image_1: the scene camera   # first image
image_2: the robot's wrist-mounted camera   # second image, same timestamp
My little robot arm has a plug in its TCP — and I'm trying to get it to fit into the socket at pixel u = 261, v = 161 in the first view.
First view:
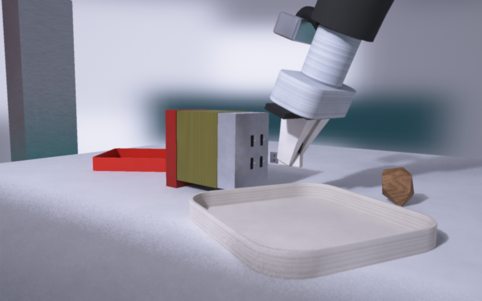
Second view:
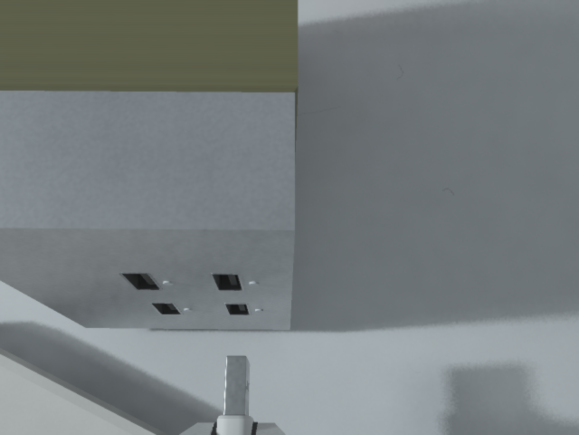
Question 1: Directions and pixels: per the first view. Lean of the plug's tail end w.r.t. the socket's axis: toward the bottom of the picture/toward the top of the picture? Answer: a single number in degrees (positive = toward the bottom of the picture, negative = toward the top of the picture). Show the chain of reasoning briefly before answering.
Tip at (271, 157)
30 mm back along its center line: (294, 159)
If it were straight, that would be at (294, 159)
The difference has a component of 0.2 px toward the top of the picture
At about 0.94 px/mm, that's 0.2 / 0.94 = 0.2 mm
Its tail end leans asin(0.2 / 30) = 0° that way
=> 0

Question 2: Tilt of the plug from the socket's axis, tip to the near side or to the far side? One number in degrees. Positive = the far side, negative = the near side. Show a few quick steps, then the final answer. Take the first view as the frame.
If it were straight, the plug would be seen about 56° from end-on
It's seen about 56° from end-on
Its tail end leans 56 - 56 = 0°
=> 0

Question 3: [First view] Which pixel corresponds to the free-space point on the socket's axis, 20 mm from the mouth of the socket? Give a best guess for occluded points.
(275, 163)

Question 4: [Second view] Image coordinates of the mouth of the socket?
(237, 309)

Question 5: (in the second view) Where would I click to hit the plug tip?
(238, 359)

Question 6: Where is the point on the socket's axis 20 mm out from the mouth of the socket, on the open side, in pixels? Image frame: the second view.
(234, 396)

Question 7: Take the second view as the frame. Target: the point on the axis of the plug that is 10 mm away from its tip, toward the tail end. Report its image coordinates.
(236, 407)

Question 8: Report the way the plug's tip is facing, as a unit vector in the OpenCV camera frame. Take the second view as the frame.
[0.00, -0.92, 0.39]

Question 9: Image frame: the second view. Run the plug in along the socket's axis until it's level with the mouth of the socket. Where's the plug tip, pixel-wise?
(240, 303)

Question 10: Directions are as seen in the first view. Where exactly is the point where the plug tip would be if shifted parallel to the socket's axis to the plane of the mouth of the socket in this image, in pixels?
(261, 155)
